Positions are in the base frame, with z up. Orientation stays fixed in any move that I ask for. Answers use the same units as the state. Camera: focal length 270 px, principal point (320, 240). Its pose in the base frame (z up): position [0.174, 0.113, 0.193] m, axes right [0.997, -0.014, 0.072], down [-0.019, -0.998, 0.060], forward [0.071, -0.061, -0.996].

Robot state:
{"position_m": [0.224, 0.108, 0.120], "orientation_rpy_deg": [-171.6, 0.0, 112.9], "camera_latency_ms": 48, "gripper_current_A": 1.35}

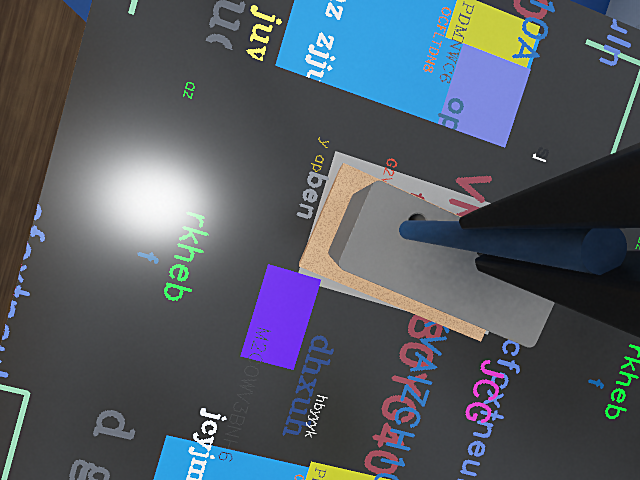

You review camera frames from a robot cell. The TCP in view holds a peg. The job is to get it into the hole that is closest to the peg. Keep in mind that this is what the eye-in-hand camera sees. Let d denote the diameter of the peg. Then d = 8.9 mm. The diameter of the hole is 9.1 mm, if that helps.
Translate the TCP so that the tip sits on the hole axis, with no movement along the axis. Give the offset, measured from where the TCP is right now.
[0.006, 0.003, 0.000]
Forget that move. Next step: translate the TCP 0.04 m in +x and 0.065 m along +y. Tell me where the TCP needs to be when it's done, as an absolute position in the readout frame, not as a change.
[0.264, 0.173, 0.120]
